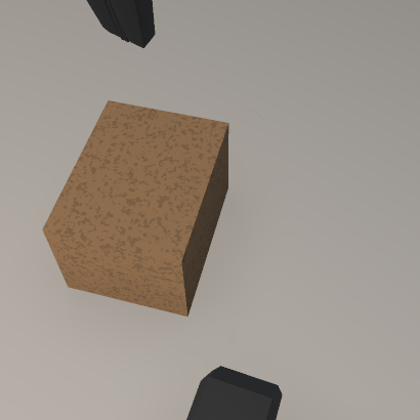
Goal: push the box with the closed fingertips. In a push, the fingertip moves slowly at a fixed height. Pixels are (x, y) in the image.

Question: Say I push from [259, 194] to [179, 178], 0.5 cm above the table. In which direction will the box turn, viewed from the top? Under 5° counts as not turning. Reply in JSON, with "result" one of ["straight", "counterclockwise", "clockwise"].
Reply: {"result": "counterclockwise"}
